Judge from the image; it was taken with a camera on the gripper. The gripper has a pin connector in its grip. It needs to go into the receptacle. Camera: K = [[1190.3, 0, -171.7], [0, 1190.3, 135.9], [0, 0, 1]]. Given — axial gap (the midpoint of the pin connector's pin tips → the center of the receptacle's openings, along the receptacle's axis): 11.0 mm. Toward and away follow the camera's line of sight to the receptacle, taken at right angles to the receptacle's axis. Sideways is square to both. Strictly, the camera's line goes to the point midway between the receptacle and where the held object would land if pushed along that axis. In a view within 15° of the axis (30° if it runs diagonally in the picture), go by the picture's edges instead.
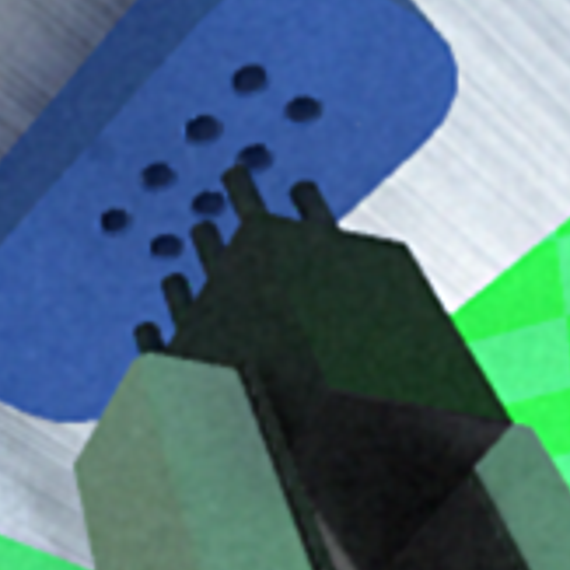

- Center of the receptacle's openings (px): (206, 168)
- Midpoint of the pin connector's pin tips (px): (221, 264)
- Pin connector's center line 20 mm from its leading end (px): (274, 398)
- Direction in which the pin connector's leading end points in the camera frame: [0.00, -0.58, 0.81]
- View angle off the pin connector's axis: 45°
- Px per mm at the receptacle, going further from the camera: 6.5
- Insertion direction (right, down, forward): [0.01, -0.58, 0.82]
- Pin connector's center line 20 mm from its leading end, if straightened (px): (273, 396)
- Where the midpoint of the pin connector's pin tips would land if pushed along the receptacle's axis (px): (197, 204)
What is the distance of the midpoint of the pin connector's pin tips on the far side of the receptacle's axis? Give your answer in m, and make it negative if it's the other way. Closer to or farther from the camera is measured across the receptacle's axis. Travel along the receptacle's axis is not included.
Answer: 0.0048
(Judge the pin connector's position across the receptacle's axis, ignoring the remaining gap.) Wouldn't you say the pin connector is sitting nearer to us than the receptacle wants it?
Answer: No
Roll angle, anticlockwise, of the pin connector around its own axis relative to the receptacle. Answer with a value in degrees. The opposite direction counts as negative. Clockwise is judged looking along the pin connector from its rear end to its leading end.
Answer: 16
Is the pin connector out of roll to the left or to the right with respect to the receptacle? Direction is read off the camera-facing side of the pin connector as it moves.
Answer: Left
